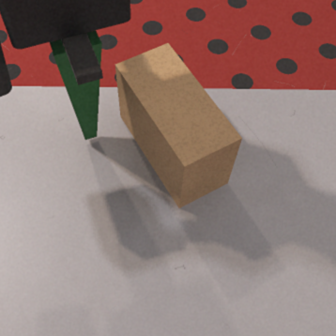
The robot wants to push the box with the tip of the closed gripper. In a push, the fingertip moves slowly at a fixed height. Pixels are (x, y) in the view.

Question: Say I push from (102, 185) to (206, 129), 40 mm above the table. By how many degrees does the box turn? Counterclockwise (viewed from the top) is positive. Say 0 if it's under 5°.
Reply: 40
